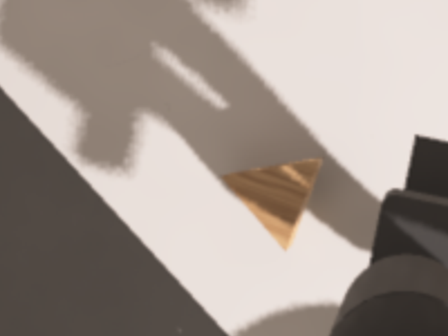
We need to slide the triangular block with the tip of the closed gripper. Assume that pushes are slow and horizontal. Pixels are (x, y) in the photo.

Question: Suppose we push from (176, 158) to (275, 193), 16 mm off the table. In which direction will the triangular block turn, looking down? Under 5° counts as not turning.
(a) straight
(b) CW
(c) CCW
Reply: a
